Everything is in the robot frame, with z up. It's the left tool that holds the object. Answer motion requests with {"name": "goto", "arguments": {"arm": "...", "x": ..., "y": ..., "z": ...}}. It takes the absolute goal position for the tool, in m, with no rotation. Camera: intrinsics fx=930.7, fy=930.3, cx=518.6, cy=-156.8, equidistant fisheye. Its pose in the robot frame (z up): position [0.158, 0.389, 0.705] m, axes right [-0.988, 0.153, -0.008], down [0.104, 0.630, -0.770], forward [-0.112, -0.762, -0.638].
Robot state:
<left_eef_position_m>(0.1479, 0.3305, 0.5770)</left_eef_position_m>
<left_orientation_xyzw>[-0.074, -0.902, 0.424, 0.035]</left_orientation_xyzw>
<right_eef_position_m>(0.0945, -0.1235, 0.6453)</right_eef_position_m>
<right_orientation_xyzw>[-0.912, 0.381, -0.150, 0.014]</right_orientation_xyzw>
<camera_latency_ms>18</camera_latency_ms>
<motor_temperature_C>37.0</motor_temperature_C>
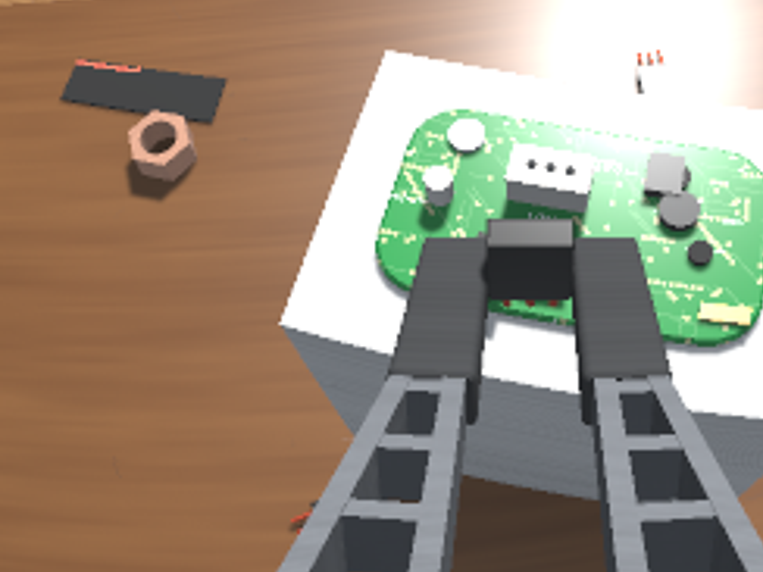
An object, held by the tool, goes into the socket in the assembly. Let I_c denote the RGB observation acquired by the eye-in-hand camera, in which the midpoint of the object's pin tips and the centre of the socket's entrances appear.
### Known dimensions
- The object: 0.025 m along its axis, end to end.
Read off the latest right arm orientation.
[-0.912, 0.381, -0.150, 0.014]

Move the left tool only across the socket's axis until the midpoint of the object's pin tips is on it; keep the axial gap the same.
{"name": "goto", "arguments": {"arm": "left", "x": 0.1394, "y": 0.3012, "z": 0.5770}}
